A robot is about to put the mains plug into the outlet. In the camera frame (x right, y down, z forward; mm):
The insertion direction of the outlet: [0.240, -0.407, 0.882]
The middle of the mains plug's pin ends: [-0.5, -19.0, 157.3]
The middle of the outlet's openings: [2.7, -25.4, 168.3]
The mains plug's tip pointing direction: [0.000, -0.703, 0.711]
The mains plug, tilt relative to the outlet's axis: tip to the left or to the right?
left

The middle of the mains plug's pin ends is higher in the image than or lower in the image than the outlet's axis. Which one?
lower

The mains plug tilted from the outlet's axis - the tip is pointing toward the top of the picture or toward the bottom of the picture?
up
